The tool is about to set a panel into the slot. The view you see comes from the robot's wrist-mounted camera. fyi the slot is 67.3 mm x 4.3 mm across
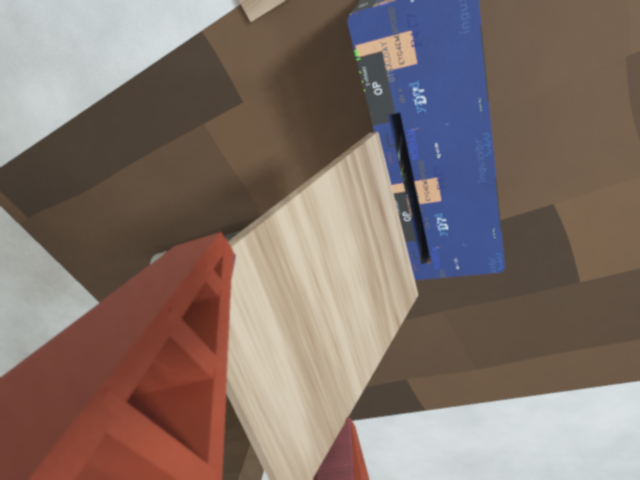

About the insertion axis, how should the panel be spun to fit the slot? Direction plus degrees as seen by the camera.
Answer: CW 3°

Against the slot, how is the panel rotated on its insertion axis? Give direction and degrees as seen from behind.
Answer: Anticlockwise 3°

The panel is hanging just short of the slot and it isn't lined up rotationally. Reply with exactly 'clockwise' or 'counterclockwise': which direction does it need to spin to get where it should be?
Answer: clockwise

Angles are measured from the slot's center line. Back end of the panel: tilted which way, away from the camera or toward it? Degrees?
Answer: Toward the camera, 4°

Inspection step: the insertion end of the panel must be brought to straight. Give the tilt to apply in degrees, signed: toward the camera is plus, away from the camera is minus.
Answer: 4°

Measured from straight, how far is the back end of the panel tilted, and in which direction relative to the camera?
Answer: 4°, toward the camera

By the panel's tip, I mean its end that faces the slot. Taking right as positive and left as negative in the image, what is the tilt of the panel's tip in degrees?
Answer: 17°

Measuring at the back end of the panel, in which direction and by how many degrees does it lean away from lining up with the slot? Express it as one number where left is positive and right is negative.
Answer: +17°

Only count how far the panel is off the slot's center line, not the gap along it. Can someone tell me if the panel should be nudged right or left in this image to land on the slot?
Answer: It should be nudged right.

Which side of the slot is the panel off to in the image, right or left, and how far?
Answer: Left, 5 mm

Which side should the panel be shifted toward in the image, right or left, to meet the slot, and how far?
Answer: Right, 5 mm

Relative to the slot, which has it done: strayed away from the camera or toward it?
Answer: away

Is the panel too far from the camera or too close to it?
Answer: Too far from the camera, by 3 mm.

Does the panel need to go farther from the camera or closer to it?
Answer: Closer to the camera, by 3 mm.
